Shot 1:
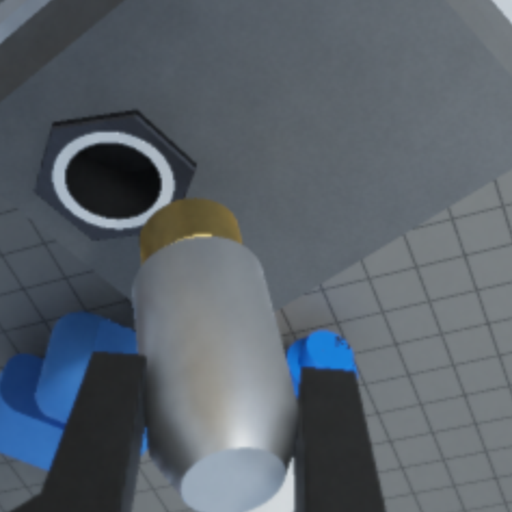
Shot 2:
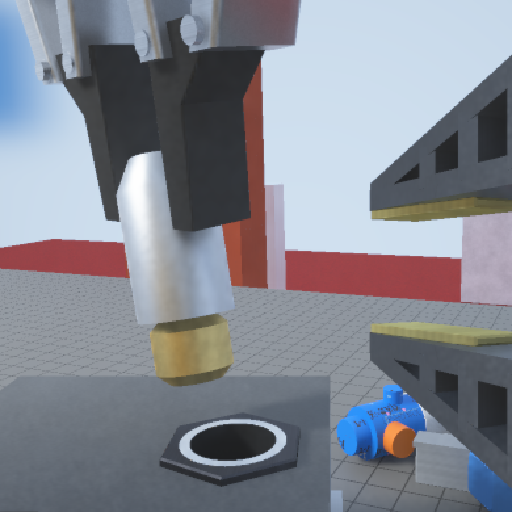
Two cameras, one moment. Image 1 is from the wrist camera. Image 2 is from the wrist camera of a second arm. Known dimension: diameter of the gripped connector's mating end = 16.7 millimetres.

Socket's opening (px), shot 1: (113, 181)
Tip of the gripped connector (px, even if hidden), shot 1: (187, 227)
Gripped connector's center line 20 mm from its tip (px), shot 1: (203, 315)
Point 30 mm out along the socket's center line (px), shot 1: (83, 307)
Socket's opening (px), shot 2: (233, 441)
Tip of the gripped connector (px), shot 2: (197, 379)
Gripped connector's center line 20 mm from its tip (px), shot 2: (182, 287)
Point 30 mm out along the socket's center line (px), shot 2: (227, 294)
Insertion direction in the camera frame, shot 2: [0.02, 0.98, 0.18]
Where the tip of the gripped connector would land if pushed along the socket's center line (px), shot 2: (199, 419)
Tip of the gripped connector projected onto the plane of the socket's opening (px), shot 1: (192, 192)
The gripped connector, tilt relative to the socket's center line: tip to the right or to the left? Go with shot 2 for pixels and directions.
Right
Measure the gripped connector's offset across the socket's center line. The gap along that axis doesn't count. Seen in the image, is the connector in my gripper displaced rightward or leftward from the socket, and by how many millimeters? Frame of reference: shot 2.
Leftward, 6.8 mm
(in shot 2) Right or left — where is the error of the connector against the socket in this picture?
Left
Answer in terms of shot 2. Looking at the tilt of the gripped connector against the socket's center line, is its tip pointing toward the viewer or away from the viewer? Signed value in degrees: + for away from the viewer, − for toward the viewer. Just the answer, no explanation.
-10
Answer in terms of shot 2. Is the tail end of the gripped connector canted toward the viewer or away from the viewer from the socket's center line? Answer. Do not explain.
Away
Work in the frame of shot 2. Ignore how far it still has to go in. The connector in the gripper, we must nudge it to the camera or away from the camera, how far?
To the camera, 12.3 mm.
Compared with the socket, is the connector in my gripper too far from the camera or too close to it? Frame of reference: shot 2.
It's too far from the camera.
